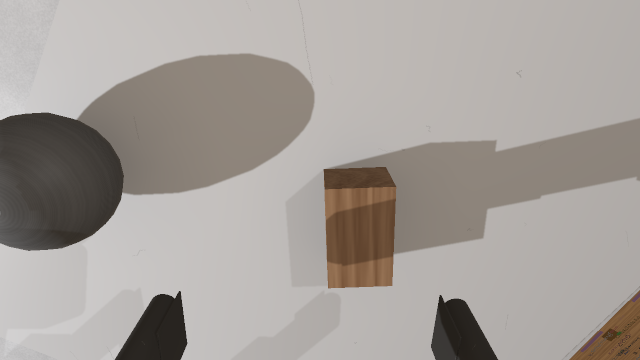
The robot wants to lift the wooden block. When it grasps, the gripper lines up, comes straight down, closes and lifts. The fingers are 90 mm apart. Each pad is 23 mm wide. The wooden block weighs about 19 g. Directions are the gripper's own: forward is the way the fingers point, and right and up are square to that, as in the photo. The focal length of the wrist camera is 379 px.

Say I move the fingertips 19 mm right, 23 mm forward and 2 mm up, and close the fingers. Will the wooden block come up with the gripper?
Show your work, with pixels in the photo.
Open fingertips: (248, 275) and (464, 278)
Their height above the table: 31 mm
Way in: clear.
Between the pads: nothing. They close 7 mm short of it.
Answer: No
